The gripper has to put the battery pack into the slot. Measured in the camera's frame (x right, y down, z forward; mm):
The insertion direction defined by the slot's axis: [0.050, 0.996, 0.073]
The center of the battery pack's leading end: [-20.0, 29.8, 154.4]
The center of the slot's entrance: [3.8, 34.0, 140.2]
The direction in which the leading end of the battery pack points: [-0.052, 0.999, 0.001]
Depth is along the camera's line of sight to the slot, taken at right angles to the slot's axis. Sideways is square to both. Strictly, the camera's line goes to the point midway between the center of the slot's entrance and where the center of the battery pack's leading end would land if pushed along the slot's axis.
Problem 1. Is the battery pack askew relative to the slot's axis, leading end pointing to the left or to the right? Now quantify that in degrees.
left, 6 degrees
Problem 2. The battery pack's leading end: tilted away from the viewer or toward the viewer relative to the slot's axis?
toward
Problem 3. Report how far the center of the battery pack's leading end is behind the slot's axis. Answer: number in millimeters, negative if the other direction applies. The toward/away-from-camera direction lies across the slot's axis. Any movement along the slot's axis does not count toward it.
16.1
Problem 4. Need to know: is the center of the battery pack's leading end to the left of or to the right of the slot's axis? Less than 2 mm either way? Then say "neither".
left
